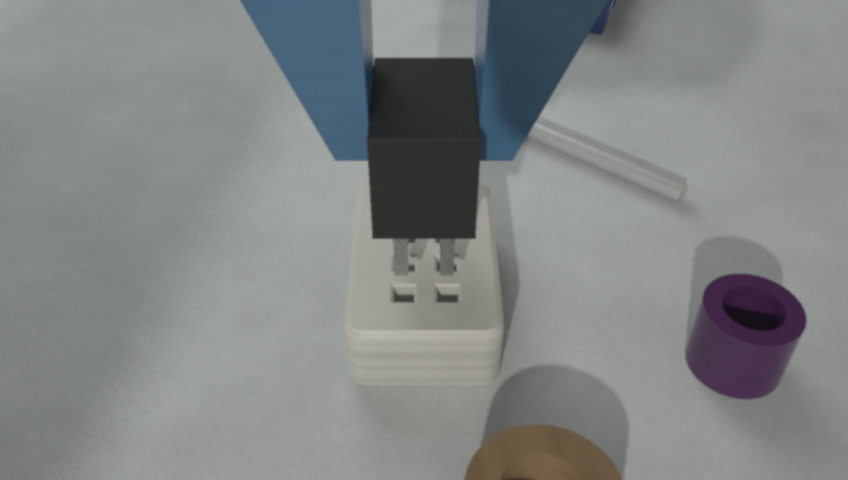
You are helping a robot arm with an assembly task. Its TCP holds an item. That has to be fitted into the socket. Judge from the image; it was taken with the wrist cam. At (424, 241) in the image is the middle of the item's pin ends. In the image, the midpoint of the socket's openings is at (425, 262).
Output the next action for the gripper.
It's lined up and straight, so guide it straight in.
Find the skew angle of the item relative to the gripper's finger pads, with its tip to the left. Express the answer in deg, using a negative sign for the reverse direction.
0.0
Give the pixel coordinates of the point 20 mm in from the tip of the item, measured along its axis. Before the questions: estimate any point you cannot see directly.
(424, 152)
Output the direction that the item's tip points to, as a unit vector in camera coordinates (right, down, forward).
[0.00, 0.75, 0.66]
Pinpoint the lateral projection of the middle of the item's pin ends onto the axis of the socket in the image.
(425, 241)
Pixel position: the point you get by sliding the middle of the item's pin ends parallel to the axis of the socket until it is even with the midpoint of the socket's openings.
(424, 262)
